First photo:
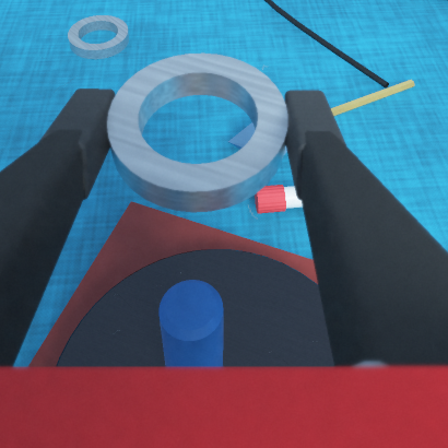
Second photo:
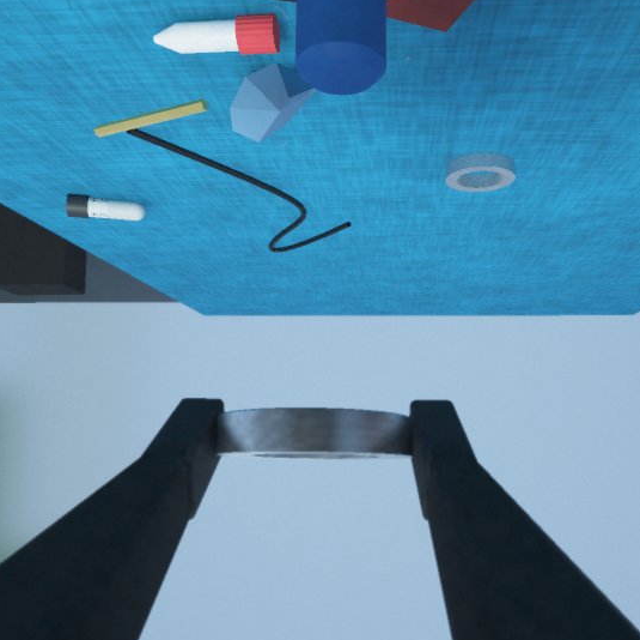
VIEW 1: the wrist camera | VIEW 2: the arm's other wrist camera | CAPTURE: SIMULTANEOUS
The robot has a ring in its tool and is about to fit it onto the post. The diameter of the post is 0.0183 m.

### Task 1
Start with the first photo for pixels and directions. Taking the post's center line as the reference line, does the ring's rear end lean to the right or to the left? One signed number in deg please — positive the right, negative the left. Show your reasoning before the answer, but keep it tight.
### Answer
Leading end at [199, 137]
10 mm back along its center line: [197, 105]
If it were straight, that would be at [198, 102]
The difference has a component of 0.3 px to the left
At about 4.97 px/mm, that's 0.3 / 4.97 = 0.1 mm
Its rear end leans asin(0.1 / 10) = 1° that way, so its leading end points to the right
Answer: -1
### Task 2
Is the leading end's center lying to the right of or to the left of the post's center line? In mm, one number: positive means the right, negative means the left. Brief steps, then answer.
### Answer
Leading end at [199, 137], post at [190, 305]
Gap along the axis ≈ 68.1 mm
Pushed straight on, it lands at [204, 304]
Its miss has a component of 13.9 px to the right
Scale that way ≈ 3.55 px/mm
Offset = 13.9 / 3.55 = 3.9 mm
Answer: +3.9
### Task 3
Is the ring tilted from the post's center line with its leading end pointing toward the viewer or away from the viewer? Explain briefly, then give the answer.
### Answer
If it were straight, the ring would be seen about 44° from end-on
It's seen about 39° from end-on
Its rear end leans 44 - 39 = 5° toward the viewer, so its leading end points away from the viewer
Answer: Away
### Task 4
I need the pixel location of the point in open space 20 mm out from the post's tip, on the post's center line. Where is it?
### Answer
[188, 265]
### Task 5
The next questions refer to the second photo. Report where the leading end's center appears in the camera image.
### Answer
[316, 418]
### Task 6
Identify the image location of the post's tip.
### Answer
[340, 77]
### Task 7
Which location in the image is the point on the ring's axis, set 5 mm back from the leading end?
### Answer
[315, 444]
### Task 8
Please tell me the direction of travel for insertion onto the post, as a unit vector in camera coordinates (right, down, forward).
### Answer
[0.01, -1.00, 0.09]
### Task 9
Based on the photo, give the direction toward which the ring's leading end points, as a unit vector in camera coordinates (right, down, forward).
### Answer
[0.01, -0.98, 0.18]
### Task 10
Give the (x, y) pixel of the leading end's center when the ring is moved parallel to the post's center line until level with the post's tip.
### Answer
[321, 77]
